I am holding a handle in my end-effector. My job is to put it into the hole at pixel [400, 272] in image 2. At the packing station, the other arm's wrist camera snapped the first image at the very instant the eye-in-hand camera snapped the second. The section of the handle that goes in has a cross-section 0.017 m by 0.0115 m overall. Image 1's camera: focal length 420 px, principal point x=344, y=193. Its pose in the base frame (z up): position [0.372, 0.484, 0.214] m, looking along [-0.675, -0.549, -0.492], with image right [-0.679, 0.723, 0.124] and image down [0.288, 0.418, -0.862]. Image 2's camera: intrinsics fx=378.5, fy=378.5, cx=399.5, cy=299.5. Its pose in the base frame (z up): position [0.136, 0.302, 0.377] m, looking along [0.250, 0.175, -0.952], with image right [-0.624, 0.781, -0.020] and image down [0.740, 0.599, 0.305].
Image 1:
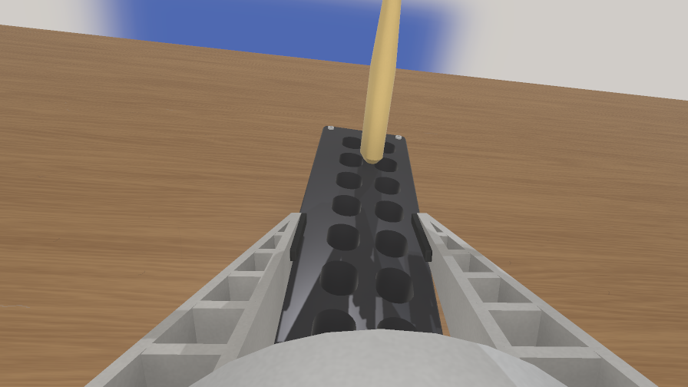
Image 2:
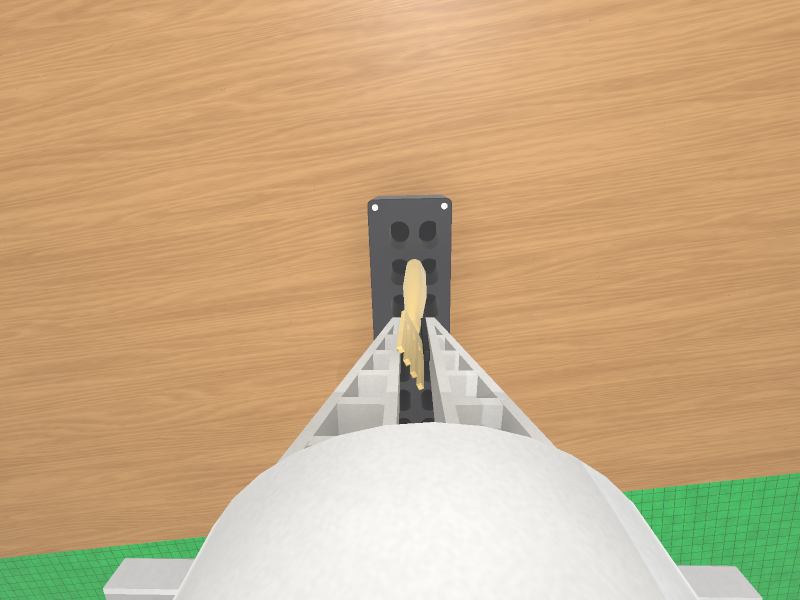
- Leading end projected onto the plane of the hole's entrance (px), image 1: x=370, y=160
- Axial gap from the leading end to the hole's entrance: 0 mm
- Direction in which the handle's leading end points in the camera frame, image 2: [0.05, -0.31, 0.95]
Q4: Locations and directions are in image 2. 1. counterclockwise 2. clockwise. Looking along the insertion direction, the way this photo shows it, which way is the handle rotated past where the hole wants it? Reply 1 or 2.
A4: 1
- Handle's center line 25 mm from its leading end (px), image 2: x=415, y=277
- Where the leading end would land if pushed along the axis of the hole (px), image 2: x=416, y=268
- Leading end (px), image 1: x=370, y=160
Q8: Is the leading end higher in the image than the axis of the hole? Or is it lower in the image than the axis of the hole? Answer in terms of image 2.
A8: Higher
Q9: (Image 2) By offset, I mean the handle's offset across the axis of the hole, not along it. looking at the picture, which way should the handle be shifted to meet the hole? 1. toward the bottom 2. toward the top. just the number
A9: 1
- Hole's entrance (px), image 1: x=351, y=159
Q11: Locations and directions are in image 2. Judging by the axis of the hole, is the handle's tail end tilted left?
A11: Yes
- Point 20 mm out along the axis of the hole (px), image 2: x=399, y=279
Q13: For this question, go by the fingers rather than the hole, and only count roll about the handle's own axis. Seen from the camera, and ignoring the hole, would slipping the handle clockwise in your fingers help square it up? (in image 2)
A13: Yes
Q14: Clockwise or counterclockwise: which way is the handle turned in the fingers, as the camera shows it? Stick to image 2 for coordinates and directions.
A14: counterclockwise
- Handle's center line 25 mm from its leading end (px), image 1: x=375, y=121
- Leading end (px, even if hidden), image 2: x=416, y=269
